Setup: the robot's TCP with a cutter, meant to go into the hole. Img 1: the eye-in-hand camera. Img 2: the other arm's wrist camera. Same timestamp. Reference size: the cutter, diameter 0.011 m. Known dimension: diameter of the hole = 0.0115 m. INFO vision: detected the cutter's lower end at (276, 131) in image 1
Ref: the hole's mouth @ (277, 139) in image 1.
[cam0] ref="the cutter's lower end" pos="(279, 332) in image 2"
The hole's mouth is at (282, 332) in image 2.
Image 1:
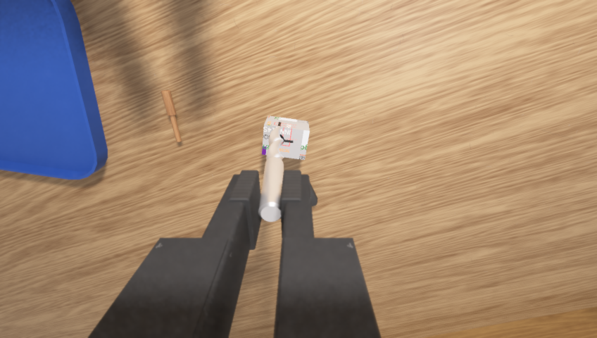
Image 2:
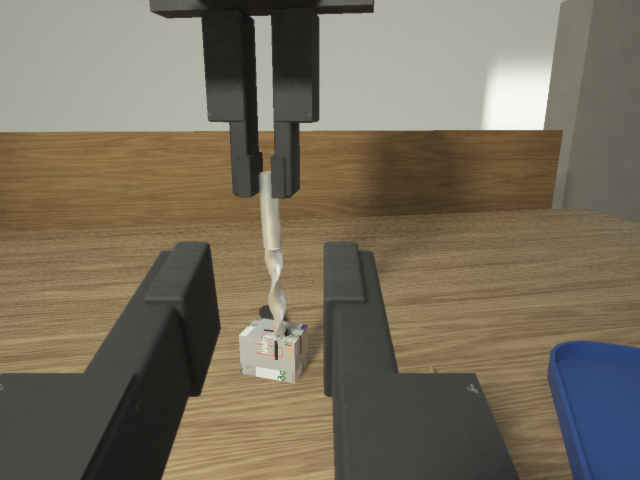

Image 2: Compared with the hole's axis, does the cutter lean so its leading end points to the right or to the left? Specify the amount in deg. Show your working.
Leading end at (279, 332)
50 mm back along its center line: (273, 255)
If it were straight, that would be at (277, 256)
The difference has a component of 4.1 px to the left
At about 1.69 px/mm, that's 4.1 / 1.69 = 2.4 mm
Its tail end leans asin(2.4 / 50) = 3° that way, so its leading end points to the right
So: 3 degrees right

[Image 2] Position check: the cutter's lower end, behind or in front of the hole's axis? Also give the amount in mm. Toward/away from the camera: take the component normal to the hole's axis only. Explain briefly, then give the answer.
Image 2: leading end at (279, 332), hole at (282, 332)
Image 1: leading end at (276, 131), hole at (277, 139)
Let g be the gap along the axis, d the offset away from image 2's camera, and s the offset to the right in image 2
s ≈ -2.2 mm
In image 2 it looks -0.1 mm out along the axis: 0.89 g + 0.47 d = -0.1
In image 1 it looks -6.2 mm out along the axis: 0.37 g + 0.82 d + 0.44 s = -6.2
Solving: g = 4.3 mm, d = -8.3 mm
So: 8.3 mm in front

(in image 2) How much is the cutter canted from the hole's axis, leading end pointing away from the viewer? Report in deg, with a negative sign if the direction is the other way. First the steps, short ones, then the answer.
If it were straight, the cutter would be seen about 62° from end-on
It's seen about 65° from end-on
Its tail end leans 65 - 62 = 3° away from the viewer, so its leading end points toward the viewer
So: -3
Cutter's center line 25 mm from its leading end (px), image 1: (275, 144)
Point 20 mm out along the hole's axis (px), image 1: (275, 149)
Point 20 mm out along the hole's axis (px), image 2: (282, 304)
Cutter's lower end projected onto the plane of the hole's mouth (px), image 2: (279, 339)
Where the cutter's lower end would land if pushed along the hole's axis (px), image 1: (277, 130)
